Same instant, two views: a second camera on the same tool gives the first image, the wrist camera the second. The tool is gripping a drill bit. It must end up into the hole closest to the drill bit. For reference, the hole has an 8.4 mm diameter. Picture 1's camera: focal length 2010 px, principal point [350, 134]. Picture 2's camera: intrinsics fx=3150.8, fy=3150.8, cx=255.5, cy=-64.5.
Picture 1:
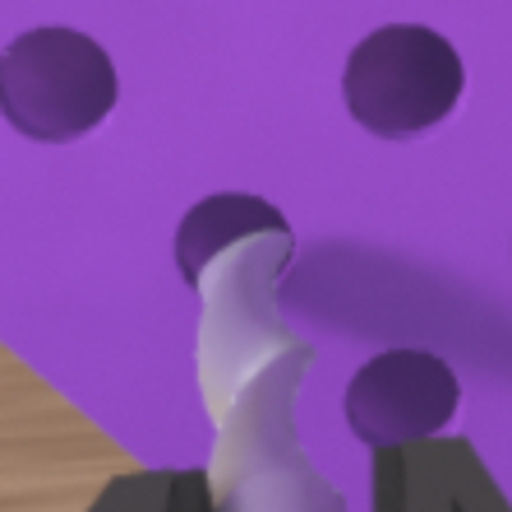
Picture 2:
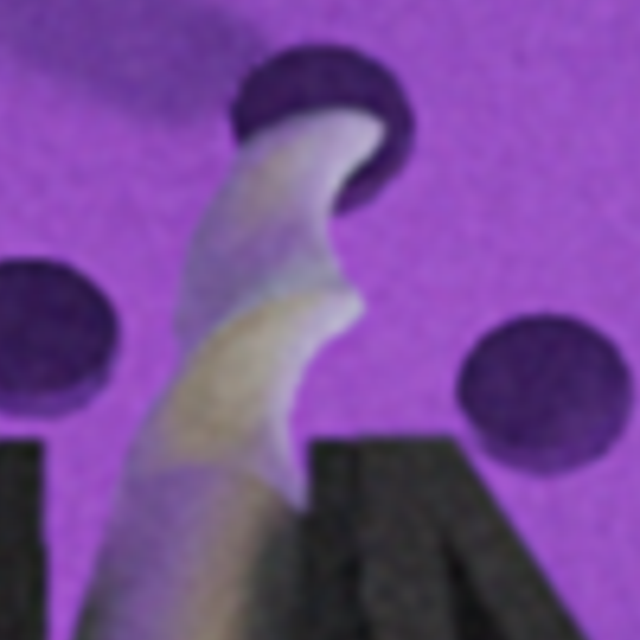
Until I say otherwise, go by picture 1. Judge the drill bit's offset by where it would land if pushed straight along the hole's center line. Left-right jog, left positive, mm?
0.8 mm
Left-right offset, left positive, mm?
-0.8 mm
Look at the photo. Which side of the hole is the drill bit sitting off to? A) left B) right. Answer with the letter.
B
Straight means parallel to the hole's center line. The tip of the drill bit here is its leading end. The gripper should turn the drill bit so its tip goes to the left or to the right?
So the tip goes to the right.
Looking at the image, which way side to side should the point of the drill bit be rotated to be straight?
Right
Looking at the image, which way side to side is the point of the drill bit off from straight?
Left
